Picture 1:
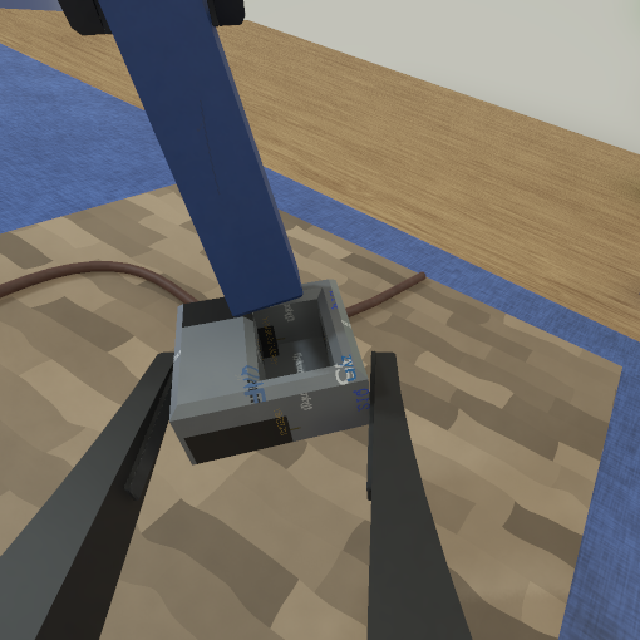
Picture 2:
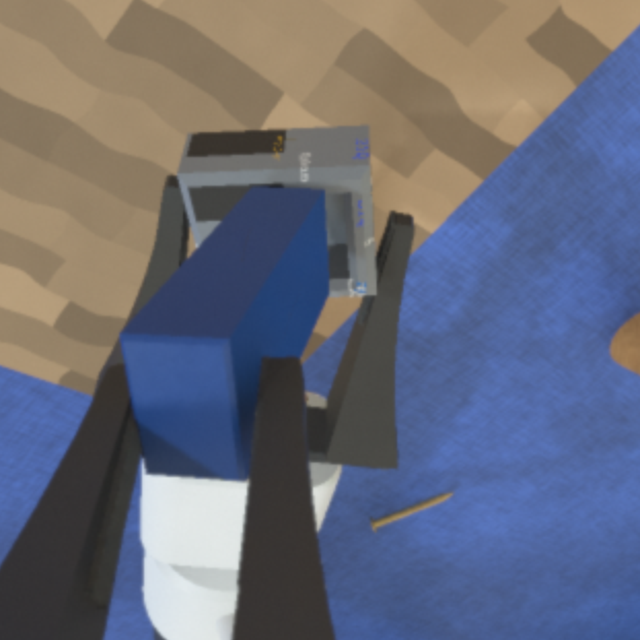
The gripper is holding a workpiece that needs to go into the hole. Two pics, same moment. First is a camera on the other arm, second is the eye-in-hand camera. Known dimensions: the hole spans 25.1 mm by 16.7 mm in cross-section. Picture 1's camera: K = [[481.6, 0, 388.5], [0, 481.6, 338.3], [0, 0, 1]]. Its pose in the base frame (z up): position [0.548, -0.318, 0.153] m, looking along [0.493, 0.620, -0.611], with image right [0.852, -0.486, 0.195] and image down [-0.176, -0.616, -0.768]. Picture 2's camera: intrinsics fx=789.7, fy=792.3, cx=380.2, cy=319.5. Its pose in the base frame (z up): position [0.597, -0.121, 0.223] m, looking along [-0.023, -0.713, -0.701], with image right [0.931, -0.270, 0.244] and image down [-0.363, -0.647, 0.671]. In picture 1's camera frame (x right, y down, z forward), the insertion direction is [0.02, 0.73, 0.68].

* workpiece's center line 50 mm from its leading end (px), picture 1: (179, 52)

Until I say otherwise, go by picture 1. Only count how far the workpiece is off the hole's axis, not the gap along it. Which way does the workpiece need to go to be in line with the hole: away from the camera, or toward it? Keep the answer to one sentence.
It needs to go toward the camera.
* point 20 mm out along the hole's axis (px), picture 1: (274, 258)
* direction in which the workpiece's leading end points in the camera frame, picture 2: [0.13, -0.45, 0.88]
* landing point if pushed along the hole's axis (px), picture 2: (294, 220)

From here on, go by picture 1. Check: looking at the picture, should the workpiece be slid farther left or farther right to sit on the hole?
Farther right

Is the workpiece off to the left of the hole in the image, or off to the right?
It's off to the left.
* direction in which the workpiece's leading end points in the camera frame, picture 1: [0.23, 0.87, 0.44]
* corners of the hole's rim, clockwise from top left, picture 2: (266, 202), (342, 199), (350, 284), (281, 287)
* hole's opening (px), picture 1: (289, 330)
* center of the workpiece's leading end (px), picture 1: (269, 291)
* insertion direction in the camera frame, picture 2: [-0.02, -0.71, 0.70]
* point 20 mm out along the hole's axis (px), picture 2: (306, 306)

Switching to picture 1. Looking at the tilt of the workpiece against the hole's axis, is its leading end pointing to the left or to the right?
right

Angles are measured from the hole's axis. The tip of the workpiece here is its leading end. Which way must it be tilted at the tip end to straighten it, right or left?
left

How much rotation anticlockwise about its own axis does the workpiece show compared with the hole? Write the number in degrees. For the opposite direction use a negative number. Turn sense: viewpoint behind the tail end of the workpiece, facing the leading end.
-0.1
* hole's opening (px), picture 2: (310, 245)

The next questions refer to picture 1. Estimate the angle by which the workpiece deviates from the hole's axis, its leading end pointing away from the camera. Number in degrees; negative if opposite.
-18.9

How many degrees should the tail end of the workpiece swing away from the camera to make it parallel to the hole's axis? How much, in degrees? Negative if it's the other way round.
-18.9
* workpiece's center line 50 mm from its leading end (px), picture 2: (221, 352)
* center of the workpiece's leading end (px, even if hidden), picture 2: (292, 240)
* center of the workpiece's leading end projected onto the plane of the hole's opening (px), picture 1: (274, 313)

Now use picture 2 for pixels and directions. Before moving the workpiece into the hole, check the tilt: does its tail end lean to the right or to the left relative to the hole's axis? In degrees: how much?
left, 11.0°

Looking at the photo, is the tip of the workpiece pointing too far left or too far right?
It's pointing too far right.
